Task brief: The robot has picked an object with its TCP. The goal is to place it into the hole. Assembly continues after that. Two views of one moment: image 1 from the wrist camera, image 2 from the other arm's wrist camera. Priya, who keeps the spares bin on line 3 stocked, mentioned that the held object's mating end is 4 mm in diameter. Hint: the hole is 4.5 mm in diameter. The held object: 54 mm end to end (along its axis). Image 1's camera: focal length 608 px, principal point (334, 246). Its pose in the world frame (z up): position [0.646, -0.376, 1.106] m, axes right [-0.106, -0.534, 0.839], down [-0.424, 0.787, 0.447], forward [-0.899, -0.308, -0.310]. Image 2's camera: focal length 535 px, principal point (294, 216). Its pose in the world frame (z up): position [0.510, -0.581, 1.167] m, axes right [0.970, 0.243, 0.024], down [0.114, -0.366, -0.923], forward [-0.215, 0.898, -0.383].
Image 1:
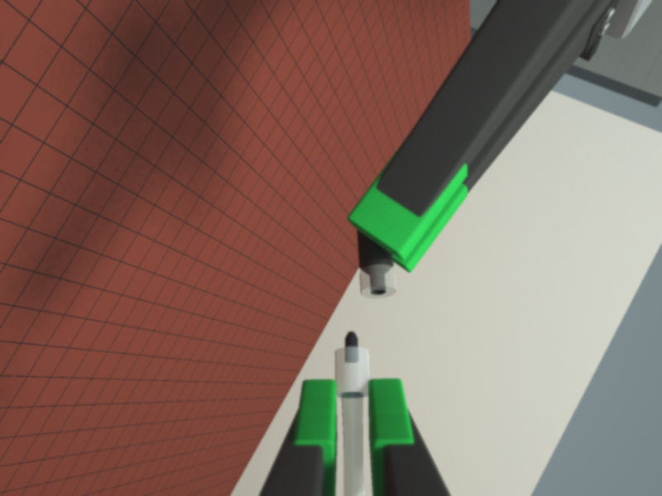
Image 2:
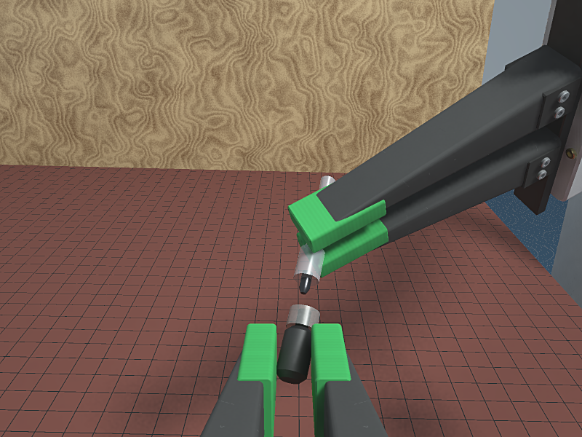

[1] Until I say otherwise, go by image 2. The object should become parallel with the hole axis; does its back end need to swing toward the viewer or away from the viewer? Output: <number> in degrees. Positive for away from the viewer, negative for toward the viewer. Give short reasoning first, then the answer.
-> Leading end at (303, 293)
50 mm back along its center line: (326, 187)
If it were straight, that would be at (327, 184)
The difference has a component of 2.7 px away from the viewer
At about 1.39 px/mm, that's 2.7 / 1.39 = 1.9 mm
Its back end leans asin(1.9 / 50) = 2° that way, so its leading end points toward the viewer
So: -2
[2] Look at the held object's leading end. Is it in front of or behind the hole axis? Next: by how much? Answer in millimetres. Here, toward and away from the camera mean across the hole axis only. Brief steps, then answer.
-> Image 2: leading end at (303, 293), hole at (304, 311)
Image 1: leading end at (351, 332), hole at (378, 292)
Let g be the gap along the axis, d the offset away from image 2's camera, and s the offset to the right in image 2
s ≈ -2.0 mm
In image 2 it looks 6.1 mm out along the axis: 0.93 g - 0.37 d = 6.1
In image 1 it looks -8.8 mm across the axis (right is positive): -0.98 d - 0.21 s = -8.8
Solving: g = 10.3 mm, d = 9.4 mm
So: Behind, 9.4 mm
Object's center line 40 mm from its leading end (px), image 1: (353, 477)
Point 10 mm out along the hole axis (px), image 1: (380, 324)
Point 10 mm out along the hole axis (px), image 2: (310, 284)
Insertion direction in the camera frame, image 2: [-0.21, 0.83, -0.52]
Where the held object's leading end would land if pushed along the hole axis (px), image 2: (297, 319)
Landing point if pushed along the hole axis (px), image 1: (349, 299)
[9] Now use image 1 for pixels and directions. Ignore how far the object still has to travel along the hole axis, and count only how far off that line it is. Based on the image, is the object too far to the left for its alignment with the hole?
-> Yes
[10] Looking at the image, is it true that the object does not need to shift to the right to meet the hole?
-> No
